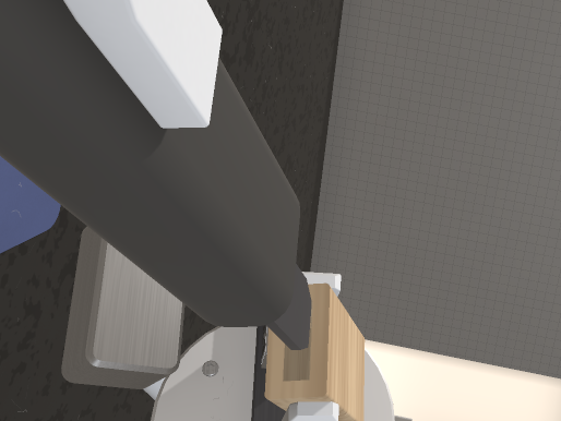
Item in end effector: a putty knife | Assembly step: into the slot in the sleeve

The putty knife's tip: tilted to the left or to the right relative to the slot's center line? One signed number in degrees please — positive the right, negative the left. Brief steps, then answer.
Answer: Tip at (307, 324)
50 mm back along its center line: (235, 236)
If it were straight, that would be at (231, 236)
The difference has a component of 3.9 px to the right
At about 6.82 px/mm, that's 3.9 / 6.82 = 0.6 mm
Its back end leans asin(0.6 / 50) = 1° that way, so its tip points to the left
=> -1
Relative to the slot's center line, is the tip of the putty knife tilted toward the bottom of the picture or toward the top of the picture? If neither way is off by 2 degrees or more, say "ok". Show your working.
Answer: Tip at (307, 324)
50 mm back along its center line: (235, 236)
If it were straight, that would be at (231, 236)
The difference has a component of 0.8 px toward the top of the picture
At about 6.42 px/mm, that's 0.8 / 6.42 = 0.1 mm
Its back end leans asin(0.1 / 50) = 0° that way
=> ok
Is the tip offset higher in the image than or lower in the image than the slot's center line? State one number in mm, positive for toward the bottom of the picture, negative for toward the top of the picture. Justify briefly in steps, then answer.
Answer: Tip at (307, 324), slot at (298, 339)
Gap along the axis ≈ 16.5 mm
Pushed straight in, it lands at (324, 343)
Its miss has a component of 4.0 px toward the bottom of the picture
Scale that way ≈ 4.44 px/mm
Offset = 4.0 / 4.44 = 0.9 mm
=> +0.9
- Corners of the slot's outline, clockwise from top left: (286, 301), (312, 299), (309, 379), (282, 381)
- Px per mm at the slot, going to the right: 4.5
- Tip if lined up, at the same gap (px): (279, 320)
